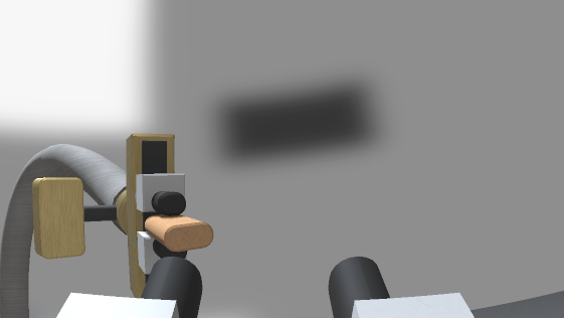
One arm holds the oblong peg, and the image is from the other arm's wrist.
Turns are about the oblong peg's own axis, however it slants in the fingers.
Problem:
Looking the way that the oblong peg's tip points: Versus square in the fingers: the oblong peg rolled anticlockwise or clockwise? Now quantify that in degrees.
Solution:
Clockwise, 5 deg
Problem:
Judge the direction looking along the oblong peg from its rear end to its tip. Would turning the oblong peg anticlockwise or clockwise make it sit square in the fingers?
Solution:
Anticlockwise
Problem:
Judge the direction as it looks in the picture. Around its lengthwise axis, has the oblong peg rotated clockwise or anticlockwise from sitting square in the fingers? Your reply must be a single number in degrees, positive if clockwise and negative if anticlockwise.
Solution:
-5
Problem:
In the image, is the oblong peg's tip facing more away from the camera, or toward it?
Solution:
Toward
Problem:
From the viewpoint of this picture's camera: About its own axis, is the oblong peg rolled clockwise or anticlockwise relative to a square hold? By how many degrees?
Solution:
Anticlockwise, 5 deg
